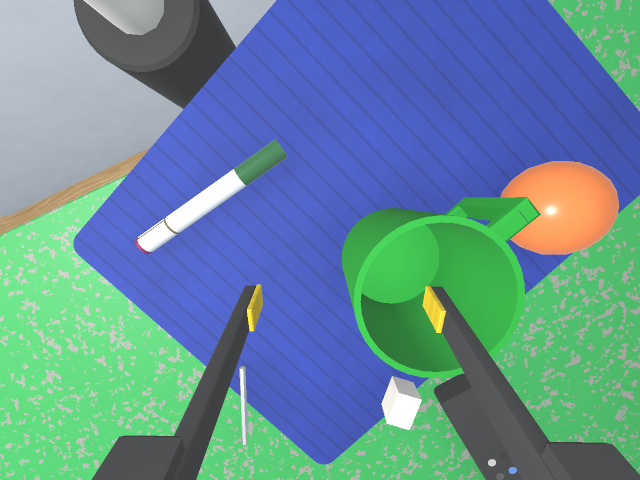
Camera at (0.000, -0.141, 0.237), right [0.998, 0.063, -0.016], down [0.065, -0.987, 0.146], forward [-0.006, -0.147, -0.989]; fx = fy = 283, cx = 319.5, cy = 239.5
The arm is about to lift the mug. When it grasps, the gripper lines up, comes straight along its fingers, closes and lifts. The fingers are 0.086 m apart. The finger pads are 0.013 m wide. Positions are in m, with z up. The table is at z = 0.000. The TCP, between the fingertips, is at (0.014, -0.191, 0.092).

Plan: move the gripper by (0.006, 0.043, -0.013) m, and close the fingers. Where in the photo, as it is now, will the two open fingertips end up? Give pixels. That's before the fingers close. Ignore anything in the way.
(281, 213) and (436, 213)

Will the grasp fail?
Yes

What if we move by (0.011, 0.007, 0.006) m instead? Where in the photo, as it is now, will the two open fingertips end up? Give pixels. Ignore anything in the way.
(282, 287) and (451, 288)

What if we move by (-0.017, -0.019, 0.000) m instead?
(231, 324) and (389, 326)

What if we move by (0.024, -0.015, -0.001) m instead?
(306, 323) and (465, 324)

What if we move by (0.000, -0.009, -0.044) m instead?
(275, 285) and (400, 286)

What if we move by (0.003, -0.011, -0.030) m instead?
(276, 295) and (410, 296)

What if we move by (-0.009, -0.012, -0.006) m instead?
(247, 310) and (401, 311)

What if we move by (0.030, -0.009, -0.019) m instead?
(317, 301) and (460, 302)

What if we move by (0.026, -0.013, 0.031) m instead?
(305, 350) and (505, 352)
